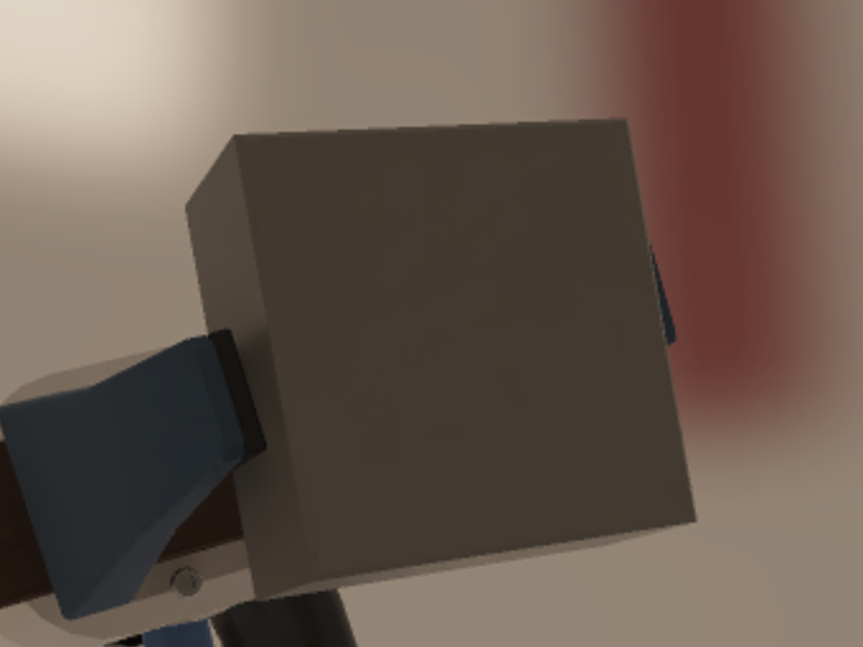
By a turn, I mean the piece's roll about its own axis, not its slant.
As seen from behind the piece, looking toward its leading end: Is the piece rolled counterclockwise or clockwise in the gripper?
Counterclockwise

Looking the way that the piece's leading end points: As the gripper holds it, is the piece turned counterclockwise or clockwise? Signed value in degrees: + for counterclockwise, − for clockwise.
+8
